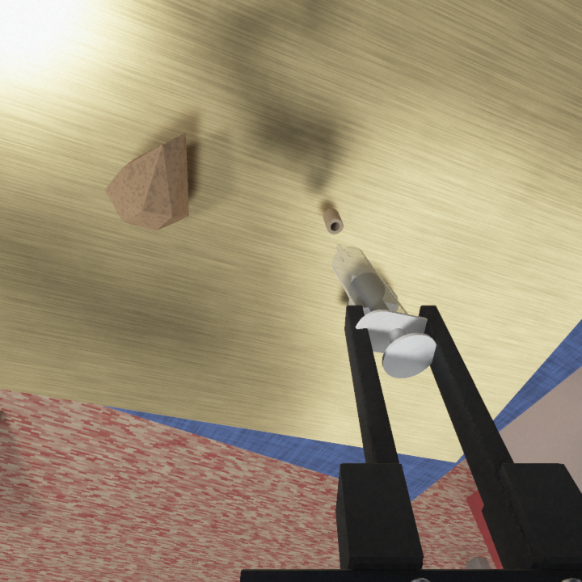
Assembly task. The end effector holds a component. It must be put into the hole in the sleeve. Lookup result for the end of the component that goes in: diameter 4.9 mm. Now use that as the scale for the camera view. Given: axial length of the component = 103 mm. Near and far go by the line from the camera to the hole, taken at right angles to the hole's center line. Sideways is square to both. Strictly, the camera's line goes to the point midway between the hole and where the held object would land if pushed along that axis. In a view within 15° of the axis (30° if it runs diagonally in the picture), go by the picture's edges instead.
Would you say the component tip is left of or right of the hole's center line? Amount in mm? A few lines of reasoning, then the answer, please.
Tip at [338, 247], hole at [335, 226]
Gap along the axis ≈ 30.0 mm
Pushed straight in, it lands at [331, 226]
Its miss has a component of 3.4 px left
Scale that way ≈ 1.48 px/mm
Offset = 3.4 / 1.48 = 2.3 mm
Answer: 2.3 mm left
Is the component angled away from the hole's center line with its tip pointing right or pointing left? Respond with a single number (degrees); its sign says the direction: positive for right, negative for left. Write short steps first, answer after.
Tip at [338, 247]
50 mm back along its center line: [366, 290]
If it were straight, that would be at [355, 290]
The difference has a component of 11.2 px right
At about 1.94 px/mm, that's 11.2 / 1.94 = 5.8 mm
Its back end leans asin(5.8 / 50) = 7° that way, so its tip points left
Answer: -7
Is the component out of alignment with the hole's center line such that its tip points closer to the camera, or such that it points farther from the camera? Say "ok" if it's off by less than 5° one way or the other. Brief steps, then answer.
If it were straight, the component would be seen about 29° from end-on
It's seen about 32° from end-on
Its back end leans 32 - 29 = 3° farther from the camera, so its tip points closer to the camera
Answer: ok
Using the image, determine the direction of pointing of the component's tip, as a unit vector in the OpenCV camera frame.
[-0.20, -0.54, 0.82]
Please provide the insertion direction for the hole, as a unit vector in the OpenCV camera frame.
[-0.08, -0.55, 0.83]
